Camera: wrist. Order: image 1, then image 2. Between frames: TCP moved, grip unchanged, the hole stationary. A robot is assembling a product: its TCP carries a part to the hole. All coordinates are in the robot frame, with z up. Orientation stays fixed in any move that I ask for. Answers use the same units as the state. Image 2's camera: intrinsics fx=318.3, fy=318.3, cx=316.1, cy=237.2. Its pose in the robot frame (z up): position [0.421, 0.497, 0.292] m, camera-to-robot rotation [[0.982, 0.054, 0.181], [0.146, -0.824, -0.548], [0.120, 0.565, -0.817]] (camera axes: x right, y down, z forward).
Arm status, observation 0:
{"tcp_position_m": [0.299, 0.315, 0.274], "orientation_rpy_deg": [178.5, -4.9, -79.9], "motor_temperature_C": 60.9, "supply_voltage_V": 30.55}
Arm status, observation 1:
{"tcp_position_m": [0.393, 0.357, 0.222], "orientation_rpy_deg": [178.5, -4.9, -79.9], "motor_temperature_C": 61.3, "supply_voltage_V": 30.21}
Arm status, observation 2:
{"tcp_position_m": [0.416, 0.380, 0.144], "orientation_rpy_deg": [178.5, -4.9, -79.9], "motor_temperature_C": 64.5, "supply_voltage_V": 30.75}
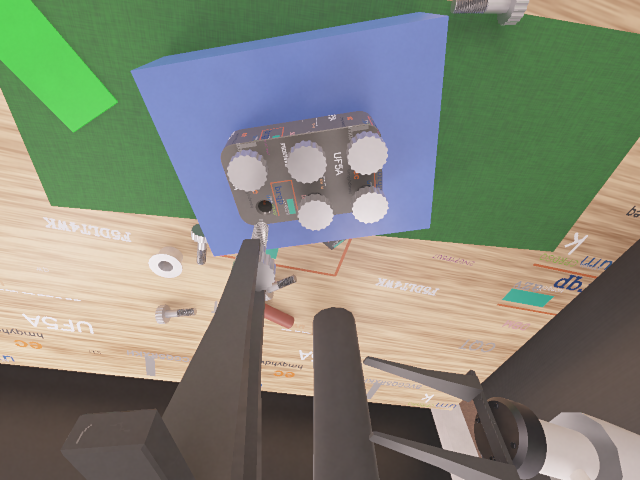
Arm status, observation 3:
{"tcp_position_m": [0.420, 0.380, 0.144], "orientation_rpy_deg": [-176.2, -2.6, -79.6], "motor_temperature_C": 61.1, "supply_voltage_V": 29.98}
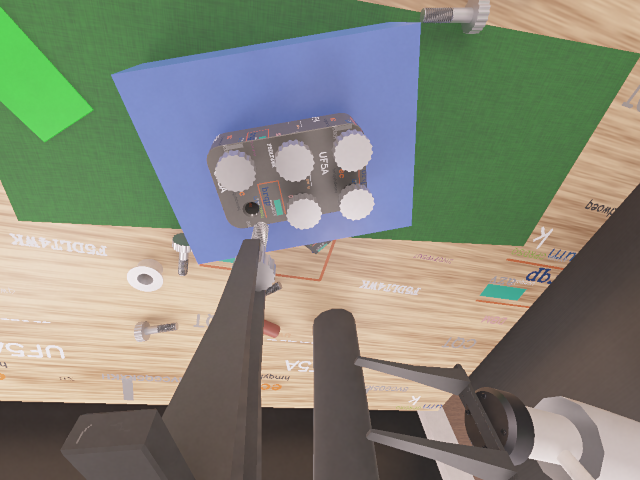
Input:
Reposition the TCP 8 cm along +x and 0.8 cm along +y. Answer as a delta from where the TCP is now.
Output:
[0.080, 0.008, 0.000]
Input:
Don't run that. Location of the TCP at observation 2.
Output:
[0.416, 0.380, 0.144]
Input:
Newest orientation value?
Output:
[-176.2, -2.6, -79.6]
